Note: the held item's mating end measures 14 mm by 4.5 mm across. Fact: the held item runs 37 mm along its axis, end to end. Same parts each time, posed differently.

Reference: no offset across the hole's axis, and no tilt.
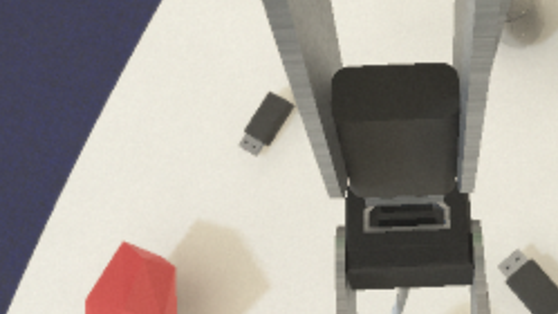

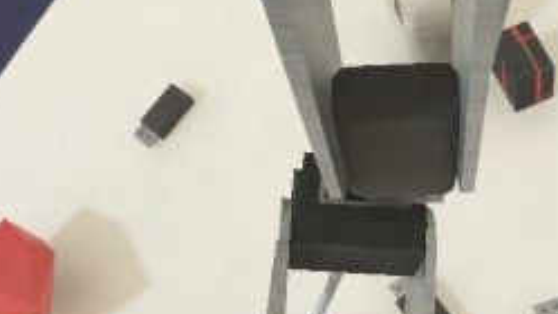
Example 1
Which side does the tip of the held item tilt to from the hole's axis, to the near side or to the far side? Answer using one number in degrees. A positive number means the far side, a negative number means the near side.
6
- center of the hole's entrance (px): (365, 188)
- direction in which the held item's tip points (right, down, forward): [-0.03, 0.44, 0.90]
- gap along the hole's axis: 2 mm

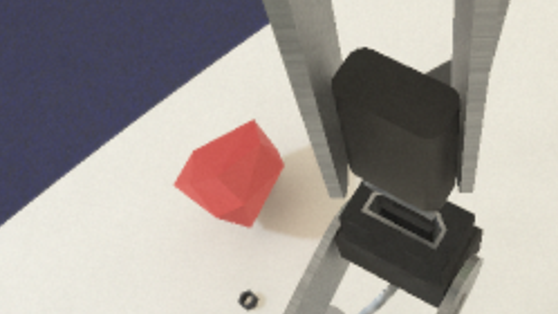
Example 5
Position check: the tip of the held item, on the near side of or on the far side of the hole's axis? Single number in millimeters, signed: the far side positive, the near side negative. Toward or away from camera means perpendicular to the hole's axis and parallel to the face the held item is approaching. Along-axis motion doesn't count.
0
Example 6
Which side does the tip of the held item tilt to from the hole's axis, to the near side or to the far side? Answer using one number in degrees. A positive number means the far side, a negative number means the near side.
0
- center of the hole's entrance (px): (406, 215)
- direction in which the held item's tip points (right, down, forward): [-0.03, 0.44, 0.90]
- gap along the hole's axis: 11 mm

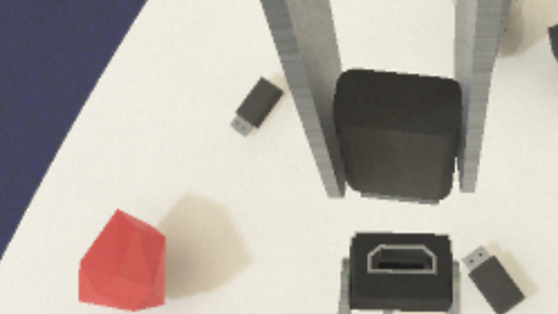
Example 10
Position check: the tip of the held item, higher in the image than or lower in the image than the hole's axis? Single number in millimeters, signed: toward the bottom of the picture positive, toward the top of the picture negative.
0
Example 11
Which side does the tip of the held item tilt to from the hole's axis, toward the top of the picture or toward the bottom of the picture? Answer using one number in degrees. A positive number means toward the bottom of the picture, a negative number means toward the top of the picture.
0
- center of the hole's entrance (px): (402, 259)
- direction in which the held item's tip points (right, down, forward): [-0.06, 0.39, 0.92]
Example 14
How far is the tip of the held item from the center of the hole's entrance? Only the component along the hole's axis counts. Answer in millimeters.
Unclear from nearly end-on: roughly 41 to 61 mm. A look from the side would help.

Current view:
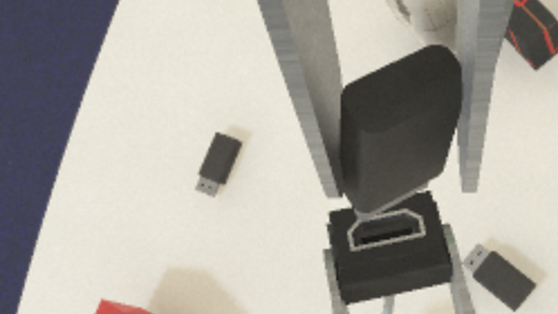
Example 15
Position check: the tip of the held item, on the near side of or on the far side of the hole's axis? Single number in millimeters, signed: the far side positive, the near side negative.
-5
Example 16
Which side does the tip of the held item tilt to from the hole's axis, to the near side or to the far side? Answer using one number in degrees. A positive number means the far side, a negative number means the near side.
0
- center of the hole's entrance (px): (385, 228)
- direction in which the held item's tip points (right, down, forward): [-0.15, 0.47, 0.87]
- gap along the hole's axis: 29 mm

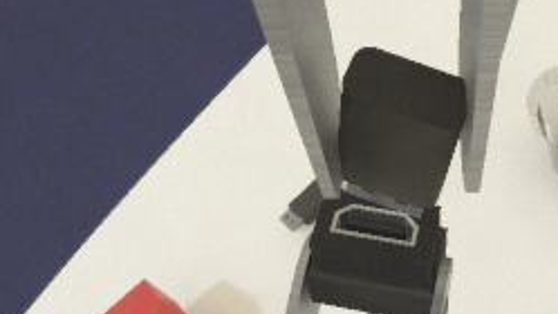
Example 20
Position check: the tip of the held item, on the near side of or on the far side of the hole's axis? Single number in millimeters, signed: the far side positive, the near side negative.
-1
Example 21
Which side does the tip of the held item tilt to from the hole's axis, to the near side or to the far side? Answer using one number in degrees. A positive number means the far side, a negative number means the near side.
9
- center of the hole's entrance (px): (375, 223)
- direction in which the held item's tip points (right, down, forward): [-0.16, 0.47, 0.87]
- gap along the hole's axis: 11 mm
